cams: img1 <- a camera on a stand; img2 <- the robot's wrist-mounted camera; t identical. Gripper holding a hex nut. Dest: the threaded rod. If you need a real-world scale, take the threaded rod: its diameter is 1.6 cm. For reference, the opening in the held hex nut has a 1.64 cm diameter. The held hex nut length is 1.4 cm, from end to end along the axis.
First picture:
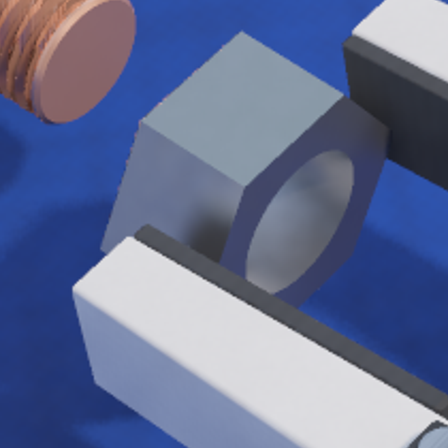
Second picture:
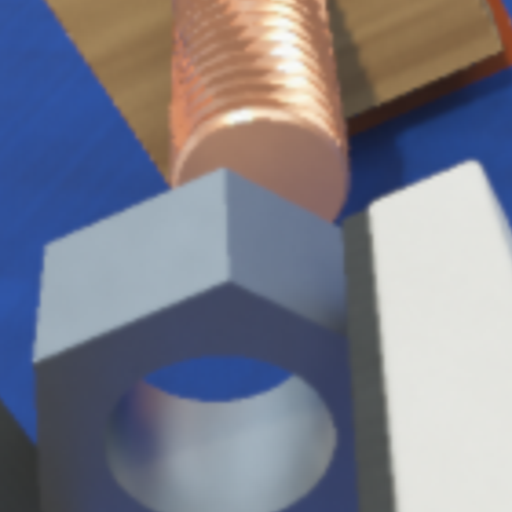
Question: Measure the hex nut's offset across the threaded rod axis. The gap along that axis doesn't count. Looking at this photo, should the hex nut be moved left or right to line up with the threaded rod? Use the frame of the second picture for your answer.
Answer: It should be moved right.
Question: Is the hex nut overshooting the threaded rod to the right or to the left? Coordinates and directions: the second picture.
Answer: left
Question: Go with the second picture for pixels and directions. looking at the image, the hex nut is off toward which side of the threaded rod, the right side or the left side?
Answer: the left side
